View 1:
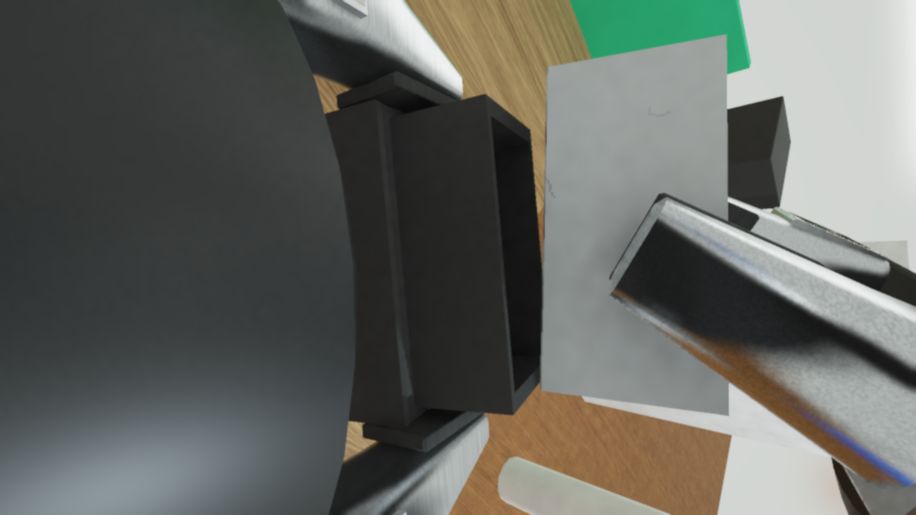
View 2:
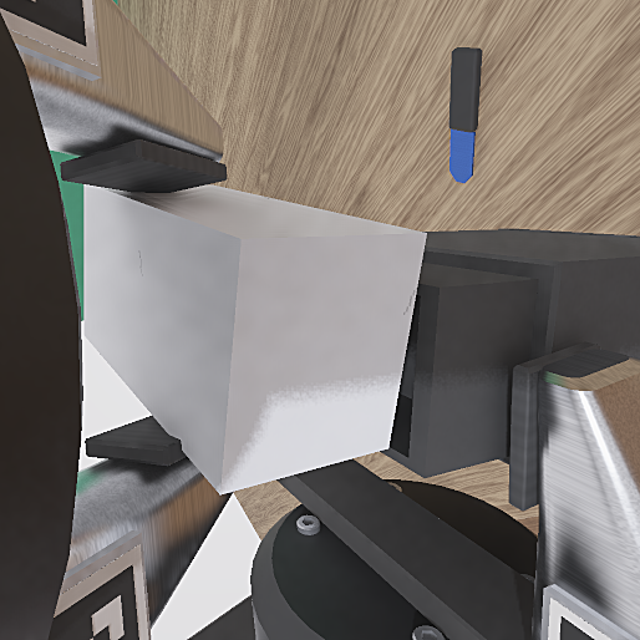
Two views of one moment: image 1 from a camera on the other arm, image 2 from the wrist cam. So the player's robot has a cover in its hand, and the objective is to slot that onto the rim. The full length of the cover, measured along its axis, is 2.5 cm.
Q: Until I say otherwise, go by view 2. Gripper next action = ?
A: Swing the cover's rear end 4 deg to the far side, pivoting on its leading end. Turn it 7 deg counterclockwise, as seen from its rear end. Move the cover 8 mm toward the bottom of the picture. Then guide it straight on.

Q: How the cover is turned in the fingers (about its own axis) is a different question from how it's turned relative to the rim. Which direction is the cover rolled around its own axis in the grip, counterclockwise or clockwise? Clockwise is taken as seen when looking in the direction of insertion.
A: clockwise
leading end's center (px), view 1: [560, 235]
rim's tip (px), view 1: [523, 252]
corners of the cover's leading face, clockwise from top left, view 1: [546, 67], [575, 126], [571, 363], [539, 390]
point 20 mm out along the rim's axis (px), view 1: [647, 242]
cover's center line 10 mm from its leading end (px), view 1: [617, 234]
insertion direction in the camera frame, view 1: [-0.90, 0.07, 0.43]
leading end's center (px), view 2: [284, 290]
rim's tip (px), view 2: [317, 340]
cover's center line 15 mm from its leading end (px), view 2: [200, 297]
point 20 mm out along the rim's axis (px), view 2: [204, 354]
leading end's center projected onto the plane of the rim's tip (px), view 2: [311, 288]
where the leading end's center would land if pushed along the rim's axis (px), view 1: [534, 237]

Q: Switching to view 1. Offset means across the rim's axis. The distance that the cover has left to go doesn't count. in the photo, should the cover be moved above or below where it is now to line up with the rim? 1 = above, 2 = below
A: 2
